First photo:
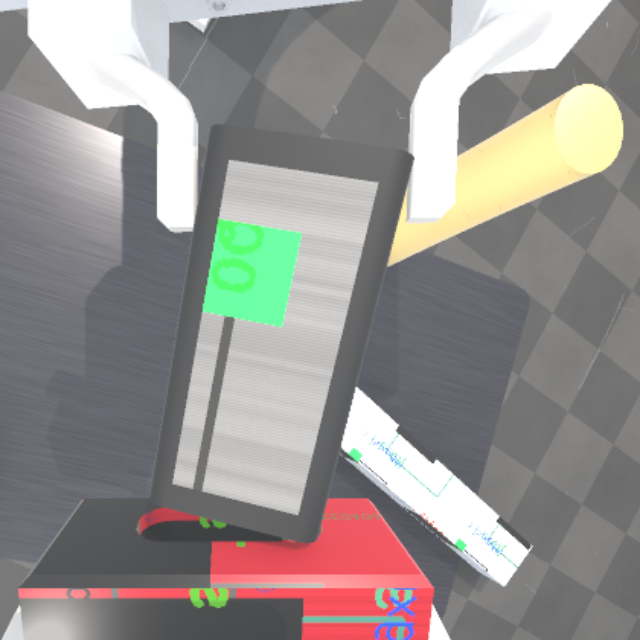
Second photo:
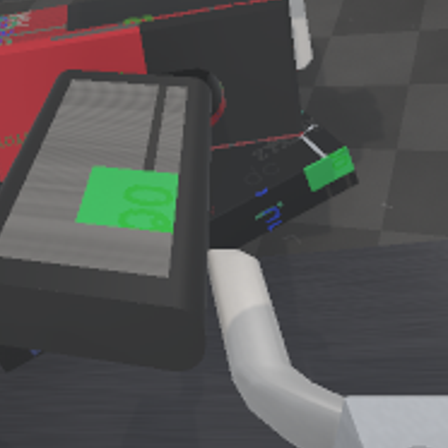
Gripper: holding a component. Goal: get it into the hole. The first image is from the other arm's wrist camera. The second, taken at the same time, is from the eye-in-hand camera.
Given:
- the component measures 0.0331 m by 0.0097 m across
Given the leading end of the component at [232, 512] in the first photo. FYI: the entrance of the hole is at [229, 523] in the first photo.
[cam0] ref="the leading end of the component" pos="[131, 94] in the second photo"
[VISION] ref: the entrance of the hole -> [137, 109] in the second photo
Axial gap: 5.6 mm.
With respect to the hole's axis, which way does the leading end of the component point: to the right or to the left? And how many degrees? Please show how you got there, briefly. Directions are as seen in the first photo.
Leading end at [232, 512]
50 mm back along its center line: [288, 247]
If it were straight, that would be at [233, 241]
The difference has a component of 54.5 px to the right
At about 5.88 px/mm, that's 54.5 / 5.88 = 9.3 mm
Its back end leans asin(9.3 / 50) = 11° that way, so its leading end points to the left
Answer: Left, 11°
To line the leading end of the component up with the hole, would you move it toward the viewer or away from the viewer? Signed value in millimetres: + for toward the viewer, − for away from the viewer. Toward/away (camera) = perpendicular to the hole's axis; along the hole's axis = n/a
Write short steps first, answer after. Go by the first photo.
The first photo: leading end at [232, 512], hole at [229, 523]
The second photo: leading end at [131, 94], hole at [137, 109]
Let g be the gap along the axis, d the offset away from the first photo's camera, and s the offset to the right in the first photo
s ≈ 0.7 mm
In the first photo it looks 1.9 mm out along the axis: 0.88 g + 0.47 d = 1.9
In the second photo it looks -3.3 mm out along the axis: 0.44 g + 0.9 d - 0.01 s = -3.3
Solving: g = 5.6 mm, d = -6.4 mm
Answer: -6.4
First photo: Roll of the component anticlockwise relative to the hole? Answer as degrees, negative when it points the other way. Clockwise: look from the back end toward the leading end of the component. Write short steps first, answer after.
Across its leading end, its midline runs from [151, 492] to [317, 534]
Matched to the hole, that would run from [148, 498] to [316, 527]
So it's rolled about 10° clockwise
Answer: -10
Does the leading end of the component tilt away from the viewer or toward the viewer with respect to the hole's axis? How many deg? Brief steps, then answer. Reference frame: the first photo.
If it were straight, the component would be seen about 63° from end-on
It's seen about 64° from end-on
Its back end leans 64 - 63 = 1° away from the viewer, so its leading end points toward the viewer
Answer: Toward, 1°
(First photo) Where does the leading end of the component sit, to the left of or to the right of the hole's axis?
Right
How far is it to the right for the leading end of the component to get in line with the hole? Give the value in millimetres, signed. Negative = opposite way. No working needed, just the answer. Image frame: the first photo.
-0.7
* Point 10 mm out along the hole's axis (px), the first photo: [229, 478]
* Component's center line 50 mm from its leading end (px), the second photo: [91, 244]
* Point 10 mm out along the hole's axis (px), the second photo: [140, 130]
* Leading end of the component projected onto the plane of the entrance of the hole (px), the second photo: [129, 83]
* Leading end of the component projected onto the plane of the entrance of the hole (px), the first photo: [232, 538]
